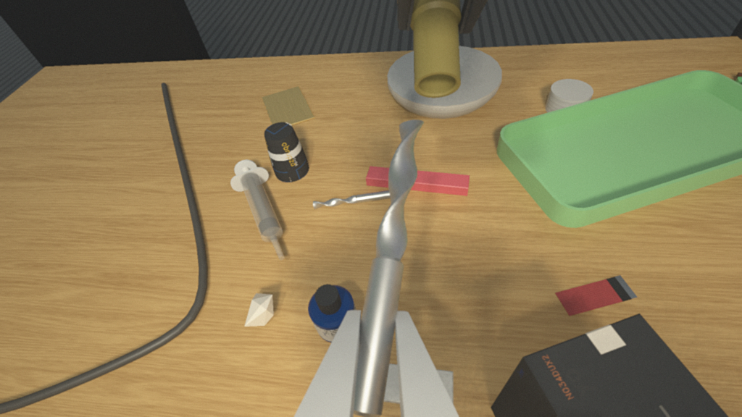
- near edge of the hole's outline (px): (437, 75)
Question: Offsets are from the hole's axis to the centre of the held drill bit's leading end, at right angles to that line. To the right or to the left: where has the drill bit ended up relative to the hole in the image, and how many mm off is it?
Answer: To the left, 12 mm
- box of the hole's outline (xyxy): [419, 75, 455, 95]
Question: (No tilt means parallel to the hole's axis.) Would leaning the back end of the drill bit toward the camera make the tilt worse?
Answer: Yes
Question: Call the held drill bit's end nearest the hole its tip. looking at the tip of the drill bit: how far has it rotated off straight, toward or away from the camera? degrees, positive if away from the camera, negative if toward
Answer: +12°
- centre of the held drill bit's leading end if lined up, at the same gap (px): (437, 108)
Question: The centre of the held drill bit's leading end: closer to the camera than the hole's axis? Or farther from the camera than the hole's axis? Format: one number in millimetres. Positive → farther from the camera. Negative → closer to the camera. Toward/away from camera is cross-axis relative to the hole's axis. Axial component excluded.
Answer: 13
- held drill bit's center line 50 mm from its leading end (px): (395, 220)
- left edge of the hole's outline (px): (419, 87)
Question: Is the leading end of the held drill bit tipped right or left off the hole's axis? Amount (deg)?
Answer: right, 8 degrees
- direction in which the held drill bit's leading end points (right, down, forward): [0.18, -0.90, 0.40]
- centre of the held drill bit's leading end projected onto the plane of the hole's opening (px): (410, 102)
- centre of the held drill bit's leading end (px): (411, 124)
